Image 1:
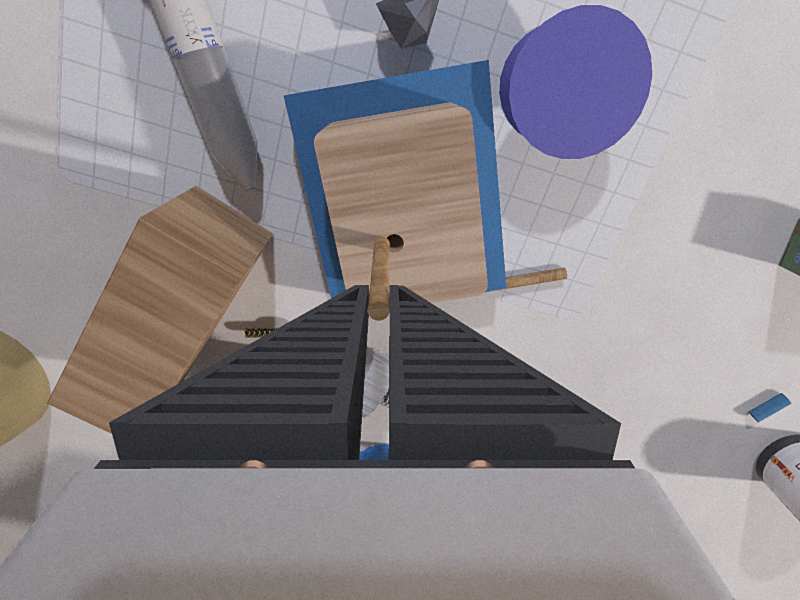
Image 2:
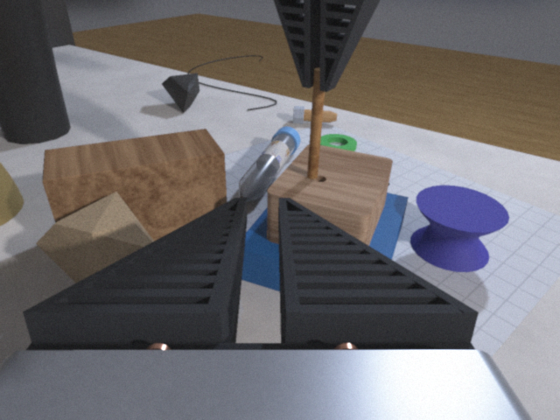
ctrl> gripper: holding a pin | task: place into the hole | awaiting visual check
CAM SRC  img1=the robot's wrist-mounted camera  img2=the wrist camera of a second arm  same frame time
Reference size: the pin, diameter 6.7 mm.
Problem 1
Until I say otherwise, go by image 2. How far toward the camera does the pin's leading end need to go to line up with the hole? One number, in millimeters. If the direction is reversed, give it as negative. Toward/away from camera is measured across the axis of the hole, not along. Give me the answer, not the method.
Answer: 1.9
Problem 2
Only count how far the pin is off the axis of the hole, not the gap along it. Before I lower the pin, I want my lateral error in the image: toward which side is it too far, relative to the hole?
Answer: The left.
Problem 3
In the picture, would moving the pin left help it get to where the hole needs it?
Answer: No
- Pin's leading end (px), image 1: (381, 244)
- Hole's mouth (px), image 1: (394, 243)
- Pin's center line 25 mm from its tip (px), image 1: (380, 264)
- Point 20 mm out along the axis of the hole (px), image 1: (394, 258)
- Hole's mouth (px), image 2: (320, 178)
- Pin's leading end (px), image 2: (312, 176)
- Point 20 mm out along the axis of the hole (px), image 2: (322, 149)
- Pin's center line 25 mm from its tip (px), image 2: (315, 140)
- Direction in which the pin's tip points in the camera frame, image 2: [-0.02, 0.84, 0.54]
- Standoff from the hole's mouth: 0.2 mm
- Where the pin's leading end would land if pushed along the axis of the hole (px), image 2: (312, 176)
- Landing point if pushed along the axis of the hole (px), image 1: (381, 244)
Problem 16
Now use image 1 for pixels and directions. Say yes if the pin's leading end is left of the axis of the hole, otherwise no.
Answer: Yes
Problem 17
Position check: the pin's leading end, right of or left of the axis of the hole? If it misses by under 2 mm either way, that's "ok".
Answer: Left
